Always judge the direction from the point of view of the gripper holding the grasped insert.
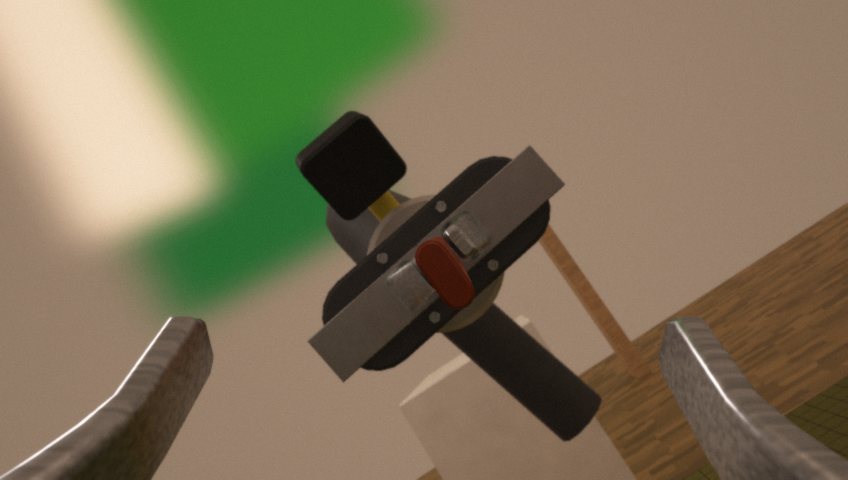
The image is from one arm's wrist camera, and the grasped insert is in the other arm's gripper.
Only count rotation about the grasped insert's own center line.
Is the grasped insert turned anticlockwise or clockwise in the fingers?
Anticlockwise
